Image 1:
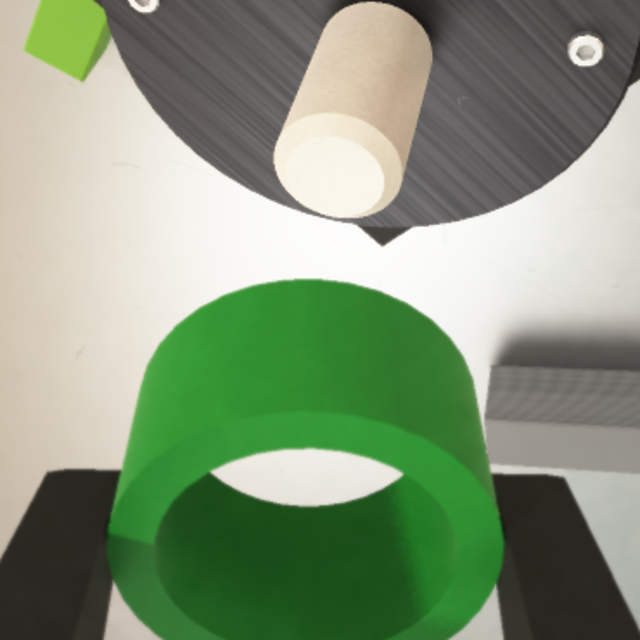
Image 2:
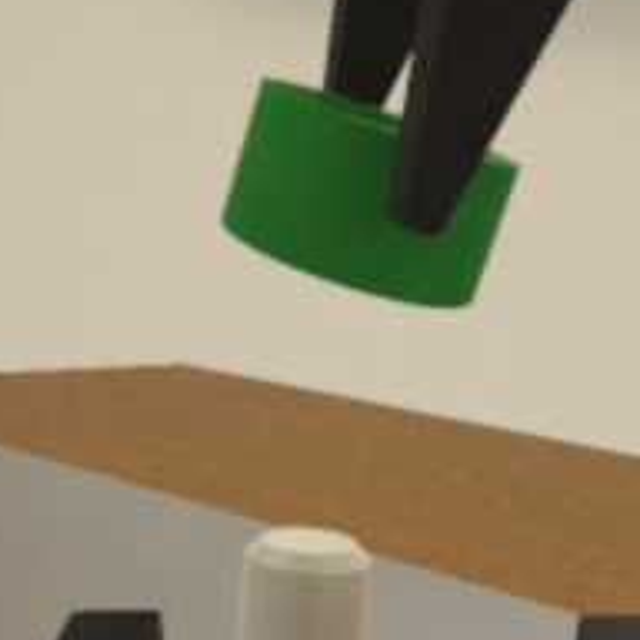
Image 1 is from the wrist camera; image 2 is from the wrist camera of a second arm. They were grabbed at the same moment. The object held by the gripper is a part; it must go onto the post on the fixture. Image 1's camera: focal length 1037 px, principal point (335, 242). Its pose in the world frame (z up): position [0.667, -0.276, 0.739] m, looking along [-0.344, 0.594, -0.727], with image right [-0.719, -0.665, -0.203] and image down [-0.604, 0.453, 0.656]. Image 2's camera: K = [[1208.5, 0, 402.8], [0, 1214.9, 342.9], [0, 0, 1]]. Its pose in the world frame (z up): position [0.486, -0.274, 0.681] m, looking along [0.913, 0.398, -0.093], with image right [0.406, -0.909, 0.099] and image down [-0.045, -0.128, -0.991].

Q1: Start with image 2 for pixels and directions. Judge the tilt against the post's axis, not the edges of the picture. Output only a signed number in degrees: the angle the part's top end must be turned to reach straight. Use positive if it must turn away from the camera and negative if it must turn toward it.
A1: 9

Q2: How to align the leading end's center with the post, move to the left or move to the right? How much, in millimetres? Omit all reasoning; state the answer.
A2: left, 2 mm

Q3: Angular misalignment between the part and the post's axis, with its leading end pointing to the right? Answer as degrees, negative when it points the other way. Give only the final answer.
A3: -12

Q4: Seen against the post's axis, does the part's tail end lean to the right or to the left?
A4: right

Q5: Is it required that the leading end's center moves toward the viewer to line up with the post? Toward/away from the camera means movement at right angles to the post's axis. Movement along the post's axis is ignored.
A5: no

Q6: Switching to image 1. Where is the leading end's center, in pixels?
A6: (308, 414)

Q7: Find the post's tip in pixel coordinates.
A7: (334, 177)

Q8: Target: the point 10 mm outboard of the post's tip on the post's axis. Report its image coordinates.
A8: (317, 228)

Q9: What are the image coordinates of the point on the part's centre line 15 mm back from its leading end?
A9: (306, 532)

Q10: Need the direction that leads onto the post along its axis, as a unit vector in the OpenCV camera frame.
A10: [0.20, -0.66, 0.73]

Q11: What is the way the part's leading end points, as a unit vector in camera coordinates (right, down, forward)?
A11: [-0.01, -0.54, 0.84]

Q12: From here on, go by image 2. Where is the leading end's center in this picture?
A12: (347, 259)

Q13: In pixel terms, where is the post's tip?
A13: (309, 540)

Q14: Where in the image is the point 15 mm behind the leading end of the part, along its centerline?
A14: (384, 145)

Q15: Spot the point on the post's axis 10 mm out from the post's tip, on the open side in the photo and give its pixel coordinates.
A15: (316, 466)

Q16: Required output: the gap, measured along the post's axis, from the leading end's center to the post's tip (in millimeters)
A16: 38 mm

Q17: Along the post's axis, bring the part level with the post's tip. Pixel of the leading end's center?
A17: (320, 551)

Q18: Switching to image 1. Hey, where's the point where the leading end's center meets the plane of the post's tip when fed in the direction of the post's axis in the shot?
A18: (374, 182)
